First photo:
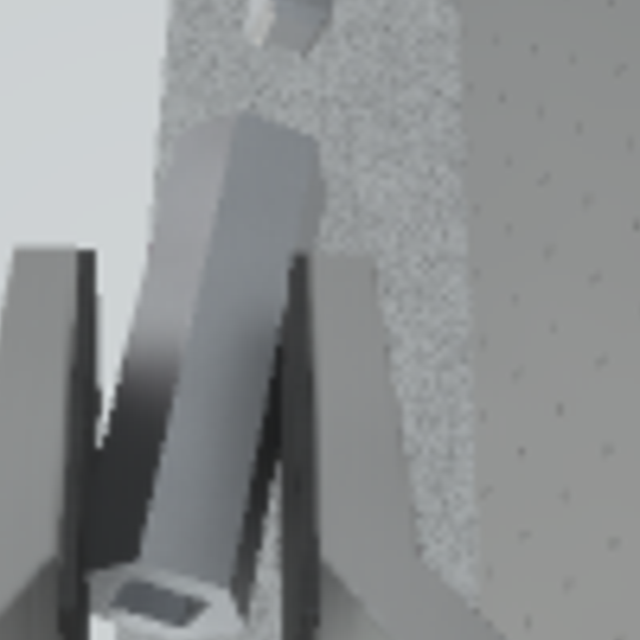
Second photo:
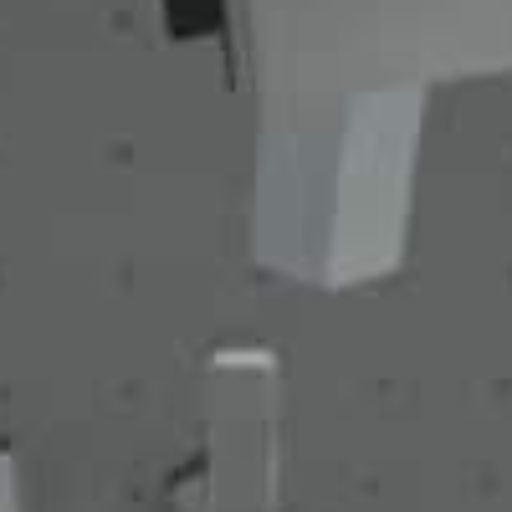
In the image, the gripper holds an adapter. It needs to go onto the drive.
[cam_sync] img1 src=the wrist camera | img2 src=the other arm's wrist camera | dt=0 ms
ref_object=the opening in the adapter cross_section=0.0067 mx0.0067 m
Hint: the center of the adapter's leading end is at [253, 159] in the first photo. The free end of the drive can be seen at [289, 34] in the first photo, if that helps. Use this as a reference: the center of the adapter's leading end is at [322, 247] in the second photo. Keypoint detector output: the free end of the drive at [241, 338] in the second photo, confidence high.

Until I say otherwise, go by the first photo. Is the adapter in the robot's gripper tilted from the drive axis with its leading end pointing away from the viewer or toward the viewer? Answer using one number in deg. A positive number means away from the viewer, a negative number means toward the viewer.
0
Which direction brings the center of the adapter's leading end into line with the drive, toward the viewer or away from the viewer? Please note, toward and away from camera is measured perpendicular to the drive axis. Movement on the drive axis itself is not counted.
toward
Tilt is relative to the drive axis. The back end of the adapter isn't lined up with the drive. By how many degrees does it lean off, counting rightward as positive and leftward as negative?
-8°
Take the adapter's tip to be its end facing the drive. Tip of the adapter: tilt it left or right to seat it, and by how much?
Left by 8°
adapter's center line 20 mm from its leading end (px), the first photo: [214, 340]
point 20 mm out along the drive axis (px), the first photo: [285, 207]
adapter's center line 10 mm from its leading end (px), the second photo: [333, 147]
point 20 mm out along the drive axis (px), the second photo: [243, 134]
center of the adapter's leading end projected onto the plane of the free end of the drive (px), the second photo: [318, 342]
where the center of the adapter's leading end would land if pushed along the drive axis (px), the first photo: [256, 79]
